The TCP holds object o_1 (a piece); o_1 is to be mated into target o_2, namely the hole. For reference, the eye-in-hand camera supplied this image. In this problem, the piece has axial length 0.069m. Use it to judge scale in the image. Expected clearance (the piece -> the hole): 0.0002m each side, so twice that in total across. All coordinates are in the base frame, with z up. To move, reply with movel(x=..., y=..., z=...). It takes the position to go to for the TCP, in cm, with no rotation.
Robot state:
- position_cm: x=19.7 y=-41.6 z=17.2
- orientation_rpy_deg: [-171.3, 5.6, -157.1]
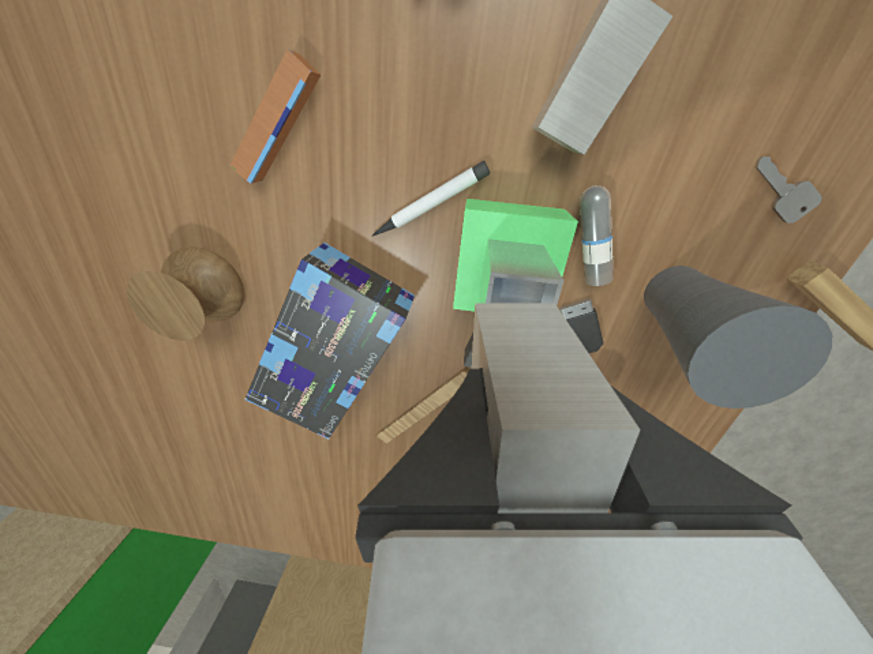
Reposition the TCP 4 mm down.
movel(x=19.7, y=-41.6, z=16.8)

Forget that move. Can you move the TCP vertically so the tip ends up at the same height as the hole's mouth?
movel(x=19.7, y=-41.6, z=13.1)
